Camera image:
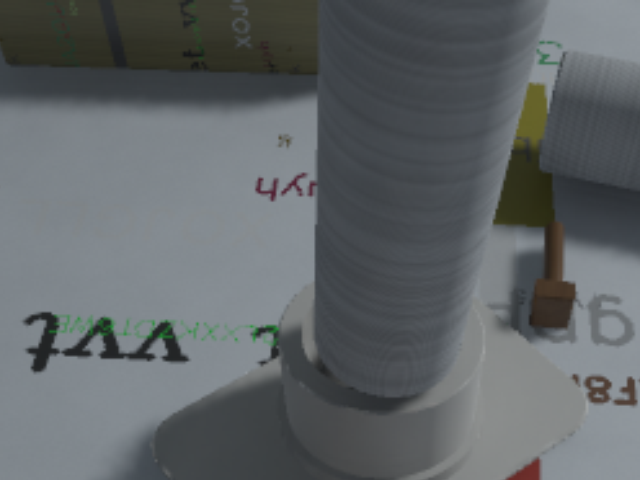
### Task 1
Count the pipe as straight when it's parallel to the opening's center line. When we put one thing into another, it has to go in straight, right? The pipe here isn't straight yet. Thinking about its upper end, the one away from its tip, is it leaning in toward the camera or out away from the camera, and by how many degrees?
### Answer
In toward the camera, 6 degrees.
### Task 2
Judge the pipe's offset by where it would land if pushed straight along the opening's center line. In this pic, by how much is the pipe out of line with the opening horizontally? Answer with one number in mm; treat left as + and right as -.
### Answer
-1.1 mm
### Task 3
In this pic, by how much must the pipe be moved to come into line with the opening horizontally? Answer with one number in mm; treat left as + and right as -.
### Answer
+1.1 mm
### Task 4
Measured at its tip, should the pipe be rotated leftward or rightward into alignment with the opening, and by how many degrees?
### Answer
Rightward, 5°
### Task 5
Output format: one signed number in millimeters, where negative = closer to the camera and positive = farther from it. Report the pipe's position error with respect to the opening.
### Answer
-4.9
